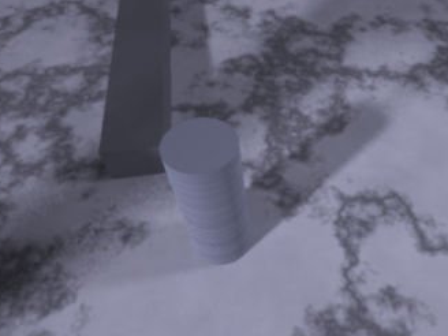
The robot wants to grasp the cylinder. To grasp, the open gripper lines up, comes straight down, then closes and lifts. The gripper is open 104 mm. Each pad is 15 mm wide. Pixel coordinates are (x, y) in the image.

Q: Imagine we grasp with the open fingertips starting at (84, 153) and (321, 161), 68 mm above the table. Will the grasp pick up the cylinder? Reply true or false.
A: true
